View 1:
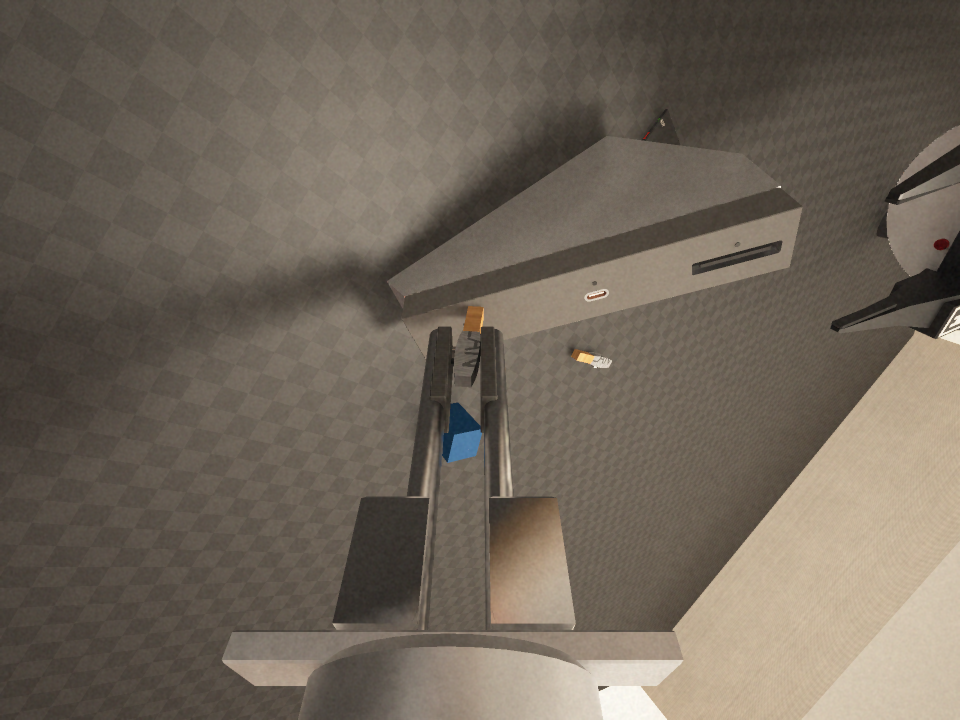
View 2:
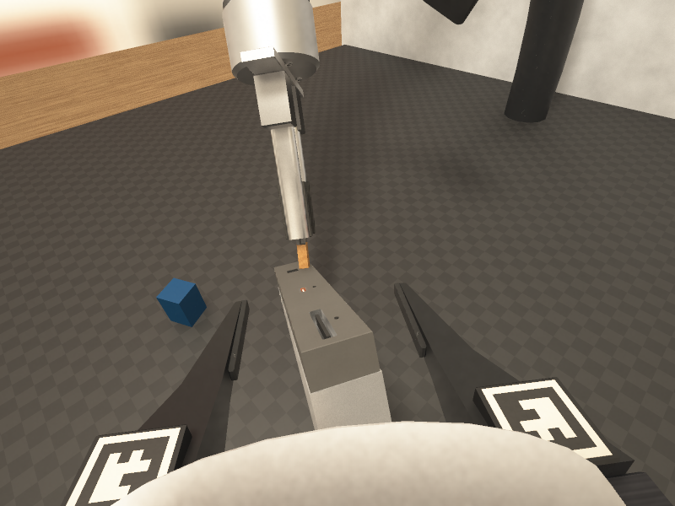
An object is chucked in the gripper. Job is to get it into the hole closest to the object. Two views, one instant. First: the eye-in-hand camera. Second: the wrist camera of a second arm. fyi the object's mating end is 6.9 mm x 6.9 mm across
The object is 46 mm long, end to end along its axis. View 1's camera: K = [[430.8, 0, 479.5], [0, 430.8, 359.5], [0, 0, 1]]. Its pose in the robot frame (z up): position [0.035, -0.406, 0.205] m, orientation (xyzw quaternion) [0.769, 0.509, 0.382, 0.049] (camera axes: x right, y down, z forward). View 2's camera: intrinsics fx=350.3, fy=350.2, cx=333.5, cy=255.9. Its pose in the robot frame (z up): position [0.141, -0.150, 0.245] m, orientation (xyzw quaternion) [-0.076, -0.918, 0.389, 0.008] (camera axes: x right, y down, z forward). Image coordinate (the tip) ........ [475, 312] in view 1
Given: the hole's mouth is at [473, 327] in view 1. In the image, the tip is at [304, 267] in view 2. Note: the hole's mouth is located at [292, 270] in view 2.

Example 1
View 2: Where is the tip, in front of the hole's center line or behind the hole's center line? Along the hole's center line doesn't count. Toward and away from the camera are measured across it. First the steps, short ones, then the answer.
View 2: tip at [304, 267], hole at [292, 270]
View 1: tip at [475, 312], hole at [473, 327]
Let g be the gap along the axis, d the offset away from view 2's camera, and s the offset to the right in view 2
s ≈ 9.4 mm
In view 2 it looks 0.0 mm out along the axis: 0.98 g + 0.22 d = 0.0
In view 1 it looks 1.1 mm across the axis (right is positive): -0.97 d - 0.23 s = 1.1
Solving: g = 0.8 mm, d = -3.4 mm
So: in front
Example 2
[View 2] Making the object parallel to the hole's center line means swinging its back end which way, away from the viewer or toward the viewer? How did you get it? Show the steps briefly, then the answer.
If it were straight, the object would be seen about 77° from end-on
It's seen about 83° from end-on
Its back end leans 83 - 77 = 6° away from the viewer, so its tip points toward the viewer
So: toward
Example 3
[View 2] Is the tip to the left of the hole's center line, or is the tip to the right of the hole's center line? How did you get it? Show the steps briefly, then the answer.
Tip at [304, 267], hole at [292, 270]
Gap along the axis ≈ 0.8 mm
Pushed straight in, it lands at [304, 268]
Its miss has a component of 12.6 px to the right
Scale that way ≈ 1.33 px/mm
Offset = 12.6 / 1.33 = 9.5 mm
So: right
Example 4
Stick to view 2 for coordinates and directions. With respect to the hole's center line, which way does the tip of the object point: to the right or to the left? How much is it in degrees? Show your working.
Tip at [304, 267]
20 mm back along its center line: [301, 241]
If it were straight, that would be at [298, 242]
The difference has a component of 3.1 px to the right
At about 1.35 px/mm, that's 3.1 / 1.35 = 2.3 mm
Its back end leans asin(2.3 / 20) = 7° that way, so its tip points to the left
So: 7° left
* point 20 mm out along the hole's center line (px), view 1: [474, 357]
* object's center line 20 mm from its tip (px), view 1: [470, 338]
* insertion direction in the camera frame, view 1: [-0.02, -0.71, 0.70]
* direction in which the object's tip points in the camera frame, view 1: [0.10, -0.64, 0.76]
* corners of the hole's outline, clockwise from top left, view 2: [287, 271], [296, 268], [298, 270], [288, 273]
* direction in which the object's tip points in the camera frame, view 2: [0.10, 0.99, 0.10]
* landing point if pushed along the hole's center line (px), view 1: [475, 311]
